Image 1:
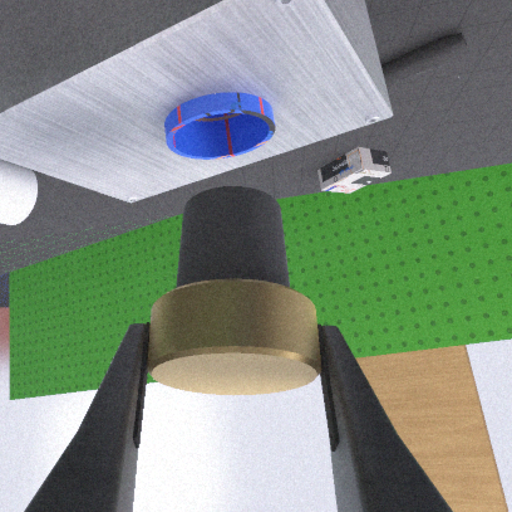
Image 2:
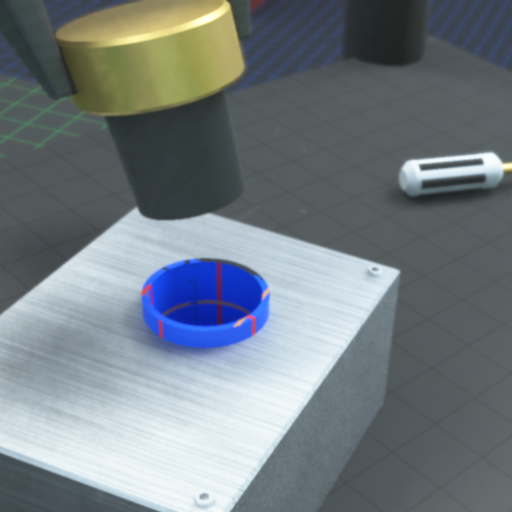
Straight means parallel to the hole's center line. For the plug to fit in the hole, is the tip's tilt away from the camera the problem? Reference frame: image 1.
Yes
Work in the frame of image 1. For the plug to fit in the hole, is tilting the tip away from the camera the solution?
No
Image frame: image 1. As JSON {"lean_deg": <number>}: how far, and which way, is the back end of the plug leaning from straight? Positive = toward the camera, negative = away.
{"lean_deg": 14.6}
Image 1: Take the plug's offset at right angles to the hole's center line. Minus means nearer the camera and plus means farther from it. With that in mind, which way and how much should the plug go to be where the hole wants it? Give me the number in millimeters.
+5 mm
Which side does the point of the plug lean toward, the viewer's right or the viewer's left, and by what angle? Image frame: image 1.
The viewer's right, 6.1°
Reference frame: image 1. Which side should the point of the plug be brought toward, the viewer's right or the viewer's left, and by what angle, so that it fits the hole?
The viewer's left, 6.1°
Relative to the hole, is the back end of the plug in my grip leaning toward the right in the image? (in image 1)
No
